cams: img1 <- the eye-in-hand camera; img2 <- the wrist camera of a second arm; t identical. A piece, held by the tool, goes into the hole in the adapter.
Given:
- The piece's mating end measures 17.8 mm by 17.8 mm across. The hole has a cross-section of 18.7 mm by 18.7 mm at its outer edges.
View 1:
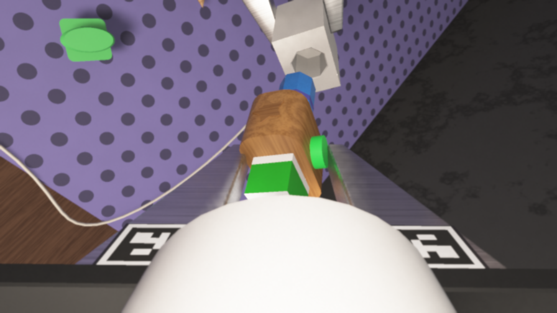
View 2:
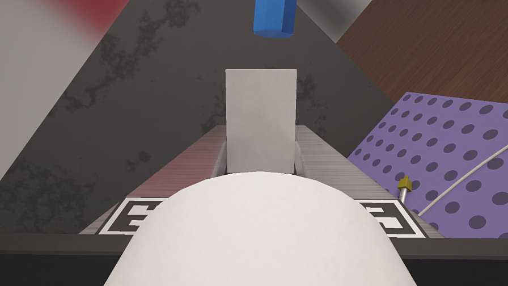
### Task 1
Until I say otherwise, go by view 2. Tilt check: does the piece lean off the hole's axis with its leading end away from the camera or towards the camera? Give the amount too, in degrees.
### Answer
0°

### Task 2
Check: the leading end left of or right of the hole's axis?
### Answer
right
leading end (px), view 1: (298, 85)
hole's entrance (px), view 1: (309, 64)
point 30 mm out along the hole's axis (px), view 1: (308, 98)
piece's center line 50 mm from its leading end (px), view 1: (285, 158)
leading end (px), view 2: (272, 34)
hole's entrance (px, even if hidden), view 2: (259, 72)
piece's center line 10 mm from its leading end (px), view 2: (275, 11)
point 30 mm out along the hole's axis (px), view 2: (259, 3)
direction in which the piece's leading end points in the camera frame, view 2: [-0.09, 0.98, 0.19]
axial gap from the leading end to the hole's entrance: 16.7 mm
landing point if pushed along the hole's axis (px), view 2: (272, 72)
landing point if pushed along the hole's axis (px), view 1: (298, 67)

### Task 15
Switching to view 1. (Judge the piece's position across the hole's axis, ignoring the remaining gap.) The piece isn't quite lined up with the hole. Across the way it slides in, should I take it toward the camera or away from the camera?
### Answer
toward

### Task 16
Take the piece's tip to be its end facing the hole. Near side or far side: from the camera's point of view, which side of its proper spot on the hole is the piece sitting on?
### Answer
Far side
